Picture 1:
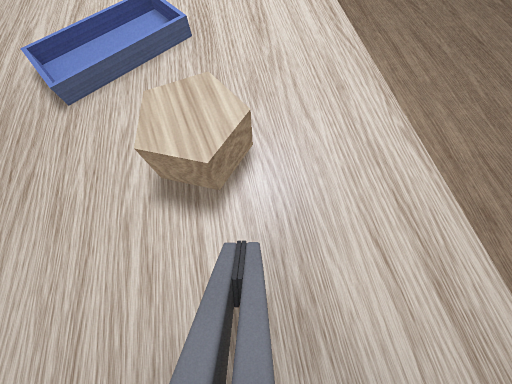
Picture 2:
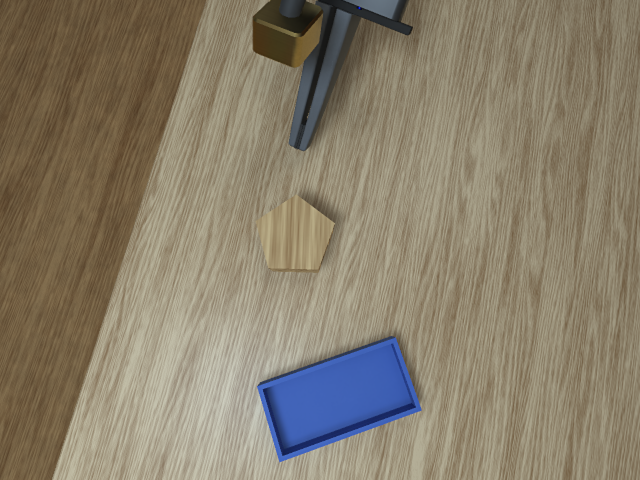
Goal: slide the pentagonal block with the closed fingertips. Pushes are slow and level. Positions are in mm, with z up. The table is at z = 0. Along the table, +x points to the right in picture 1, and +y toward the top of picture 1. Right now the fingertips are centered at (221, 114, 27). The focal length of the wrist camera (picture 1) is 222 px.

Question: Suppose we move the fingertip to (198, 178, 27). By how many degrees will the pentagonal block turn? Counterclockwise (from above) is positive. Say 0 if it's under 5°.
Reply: 0
